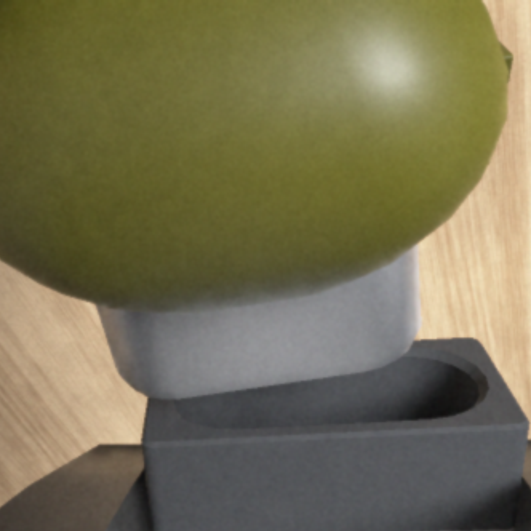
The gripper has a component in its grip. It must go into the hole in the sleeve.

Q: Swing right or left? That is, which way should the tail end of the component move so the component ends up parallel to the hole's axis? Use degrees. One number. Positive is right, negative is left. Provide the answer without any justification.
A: 6.4

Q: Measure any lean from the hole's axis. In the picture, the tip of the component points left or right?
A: right

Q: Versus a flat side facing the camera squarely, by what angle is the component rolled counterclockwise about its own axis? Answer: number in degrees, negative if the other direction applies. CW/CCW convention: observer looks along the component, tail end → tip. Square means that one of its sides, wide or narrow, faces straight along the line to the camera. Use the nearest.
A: -3.2

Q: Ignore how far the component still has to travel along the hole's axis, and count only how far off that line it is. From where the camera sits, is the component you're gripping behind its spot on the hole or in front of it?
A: In front

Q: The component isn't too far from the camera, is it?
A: No, it isn't.

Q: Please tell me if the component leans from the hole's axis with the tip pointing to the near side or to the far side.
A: Far side

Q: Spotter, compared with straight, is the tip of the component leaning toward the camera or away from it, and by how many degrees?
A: Away from the camera, 8.3°

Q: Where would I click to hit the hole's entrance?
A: (325, 384)

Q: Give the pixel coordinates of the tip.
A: (267, 349)

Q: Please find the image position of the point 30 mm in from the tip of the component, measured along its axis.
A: (211, 38)

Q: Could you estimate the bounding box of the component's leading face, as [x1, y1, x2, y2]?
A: [127, 304, 413, 399]

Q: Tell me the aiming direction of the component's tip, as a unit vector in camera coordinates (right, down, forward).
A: [0.17, 0.79, 0.59]

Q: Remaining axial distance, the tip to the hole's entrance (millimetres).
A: 5.4 mm

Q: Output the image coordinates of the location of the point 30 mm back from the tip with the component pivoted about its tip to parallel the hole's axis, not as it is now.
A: (256, 23)
